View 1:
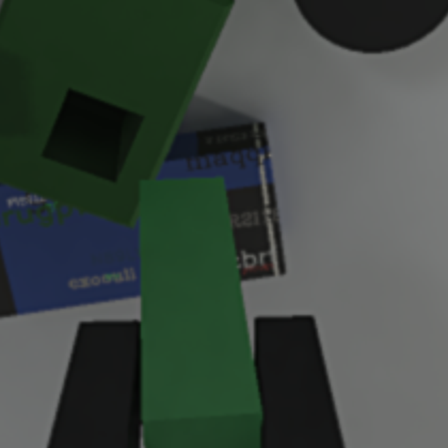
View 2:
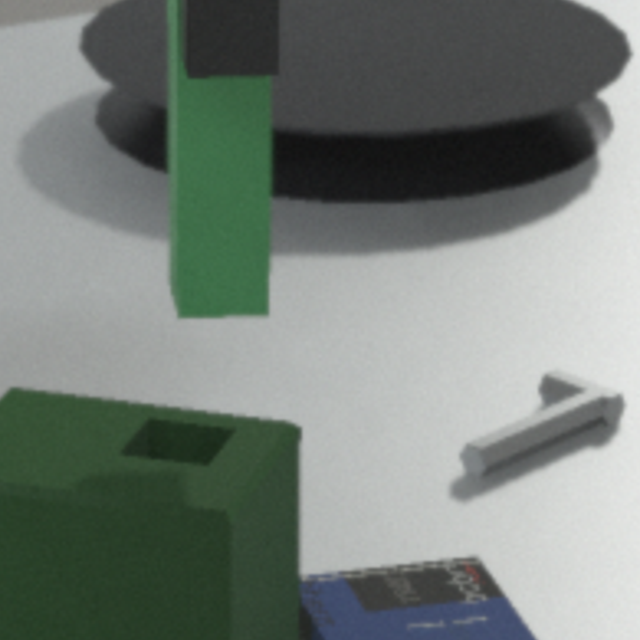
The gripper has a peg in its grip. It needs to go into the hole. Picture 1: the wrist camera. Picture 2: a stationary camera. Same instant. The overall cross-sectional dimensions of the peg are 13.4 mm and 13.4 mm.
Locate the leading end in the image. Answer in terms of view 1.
[182, 215]
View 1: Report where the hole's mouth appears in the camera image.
[92, 136]
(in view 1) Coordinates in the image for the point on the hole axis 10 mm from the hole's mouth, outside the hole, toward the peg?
[88, 161]
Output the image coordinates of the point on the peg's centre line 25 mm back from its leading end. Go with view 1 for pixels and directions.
[189, 297]
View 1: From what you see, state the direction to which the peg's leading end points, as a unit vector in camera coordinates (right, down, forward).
[-0.15, -0.40, 0.91]
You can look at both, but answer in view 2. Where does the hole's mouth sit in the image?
[177, 441]
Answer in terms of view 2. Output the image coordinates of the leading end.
[219, 302]
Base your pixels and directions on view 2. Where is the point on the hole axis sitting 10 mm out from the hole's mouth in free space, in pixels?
[177, 378]
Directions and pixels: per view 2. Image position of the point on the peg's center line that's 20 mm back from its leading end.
[219, 173]
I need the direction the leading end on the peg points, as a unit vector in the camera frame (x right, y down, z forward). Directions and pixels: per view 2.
[-0.03, 0.94, 0.34]
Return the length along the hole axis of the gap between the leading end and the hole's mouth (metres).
0.0156 m
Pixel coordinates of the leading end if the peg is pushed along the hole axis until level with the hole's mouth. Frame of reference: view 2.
[219, 398]
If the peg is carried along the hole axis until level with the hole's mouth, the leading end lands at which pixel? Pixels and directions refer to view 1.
[182, 174]
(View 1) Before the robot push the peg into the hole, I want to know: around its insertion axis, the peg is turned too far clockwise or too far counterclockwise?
Too far counterclockwise
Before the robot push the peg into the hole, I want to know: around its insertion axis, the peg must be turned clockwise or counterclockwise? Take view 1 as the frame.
Clockwise
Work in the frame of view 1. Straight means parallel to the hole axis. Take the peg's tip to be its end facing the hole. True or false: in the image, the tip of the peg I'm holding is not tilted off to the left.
False
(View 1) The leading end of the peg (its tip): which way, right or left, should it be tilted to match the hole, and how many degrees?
Right, 2°
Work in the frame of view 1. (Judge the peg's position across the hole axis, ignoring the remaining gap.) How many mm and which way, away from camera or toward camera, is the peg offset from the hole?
6.0 mm away from the camera.
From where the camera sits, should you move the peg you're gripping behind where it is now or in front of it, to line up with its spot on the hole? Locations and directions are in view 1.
In front
